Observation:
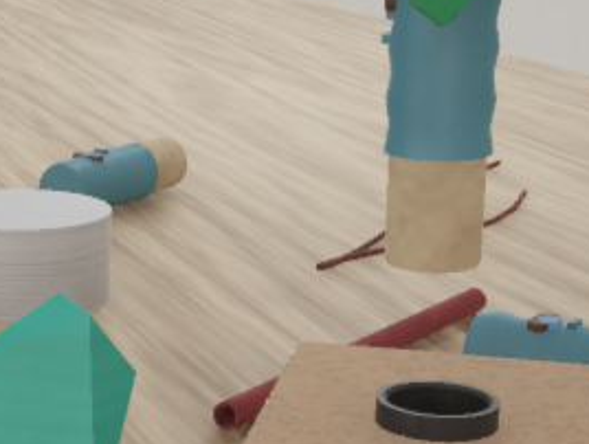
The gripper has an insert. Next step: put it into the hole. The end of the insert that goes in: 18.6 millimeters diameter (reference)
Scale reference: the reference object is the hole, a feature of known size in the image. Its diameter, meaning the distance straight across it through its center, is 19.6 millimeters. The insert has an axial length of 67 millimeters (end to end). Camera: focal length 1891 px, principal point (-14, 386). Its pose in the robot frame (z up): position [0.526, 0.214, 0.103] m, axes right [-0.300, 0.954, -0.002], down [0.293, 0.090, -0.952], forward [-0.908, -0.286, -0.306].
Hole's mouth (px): (437, 398)
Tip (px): (432, 262)
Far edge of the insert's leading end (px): (433, 252)
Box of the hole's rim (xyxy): [387, 383, 488, 414]
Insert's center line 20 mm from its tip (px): (437, 161)
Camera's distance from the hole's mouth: 38.4 cm
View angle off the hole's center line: 72.3°
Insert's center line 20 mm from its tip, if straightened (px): (439, 161)

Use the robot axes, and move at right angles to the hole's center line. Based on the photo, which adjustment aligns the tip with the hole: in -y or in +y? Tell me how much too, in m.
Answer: 0.003 m +y

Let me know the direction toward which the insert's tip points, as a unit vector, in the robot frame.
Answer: [0.00, 0.02, -1.00]

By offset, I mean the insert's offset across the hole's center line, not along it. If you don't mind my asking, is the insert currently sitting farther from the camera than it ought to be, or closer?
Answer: farther

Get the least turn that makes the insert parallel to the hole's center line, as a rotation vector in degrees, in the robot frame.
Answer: [-1, 0, 0]
